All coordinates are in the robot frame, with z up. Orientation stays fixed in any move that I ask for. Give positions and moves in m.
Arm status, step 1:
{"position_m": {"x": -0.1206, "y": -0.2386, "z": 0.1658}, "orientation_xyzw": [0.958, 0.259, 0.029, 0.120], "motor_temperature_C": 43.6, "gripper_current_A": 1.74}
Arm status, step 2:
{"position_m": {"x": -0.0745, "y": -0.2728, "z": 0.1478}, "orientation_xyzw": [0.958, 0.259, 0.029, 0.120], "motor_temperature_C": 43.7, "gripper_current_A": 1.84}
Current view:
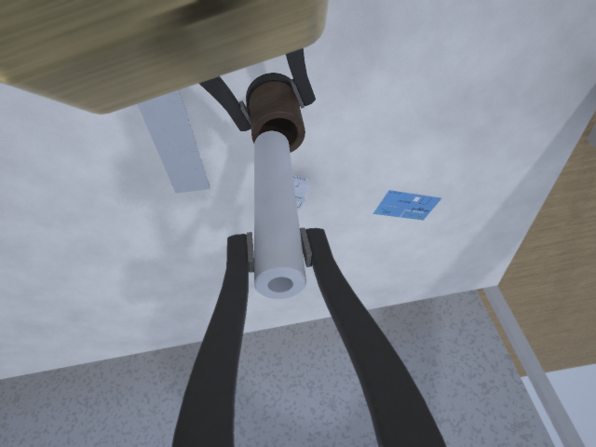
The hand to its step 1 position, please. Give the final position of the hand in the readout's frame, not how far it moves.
{"x": -0.1206, "y": -0.2386, "z": 0.1658}
